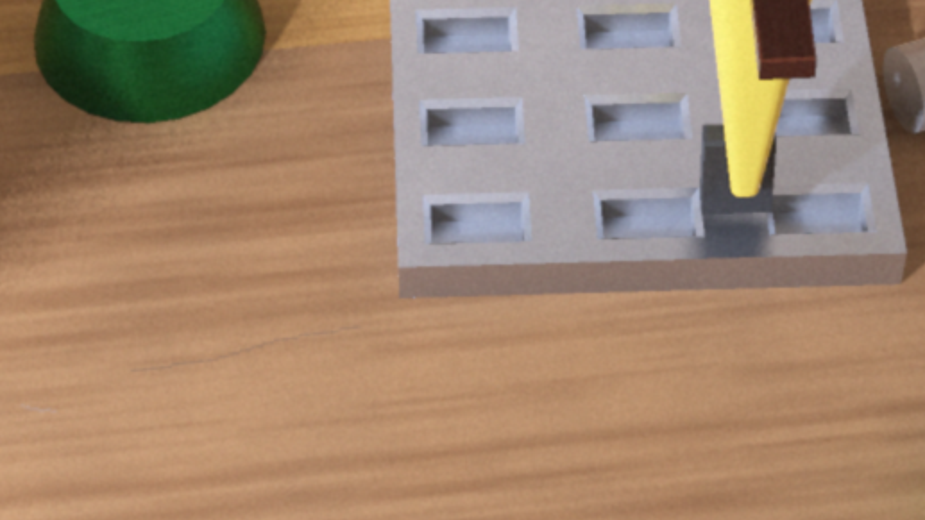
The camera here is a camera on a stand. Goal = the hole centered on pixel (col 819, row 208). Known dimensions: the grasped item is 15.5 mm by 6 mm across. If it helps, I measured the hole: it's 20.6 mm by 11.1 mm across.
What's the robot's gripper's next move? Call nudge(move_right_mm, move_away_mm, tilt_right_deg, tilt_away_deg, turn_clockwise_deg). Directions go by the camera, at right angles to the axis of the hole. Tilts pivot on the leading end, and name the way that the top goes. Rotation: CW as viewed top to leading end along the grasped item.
nudge(18.5, 5.0, 2, 4, -1)

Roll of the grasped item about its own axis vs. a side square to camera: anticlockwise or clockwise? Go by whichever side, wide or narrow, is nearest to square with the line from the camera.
anticlockwise
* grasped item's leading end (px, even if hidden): (735, 205)
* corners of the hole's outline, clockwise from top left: (770, 190), (862, 188), (868, 226), (775, 229)
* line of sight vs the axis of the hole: 40 deg
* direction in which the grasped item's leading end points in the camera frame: [0.06, 0.59, 0.81]
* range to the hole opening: 63.4 cm
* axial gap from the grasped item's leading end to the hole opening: 3.1 mm
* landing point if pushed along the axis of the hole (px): (734, 214)
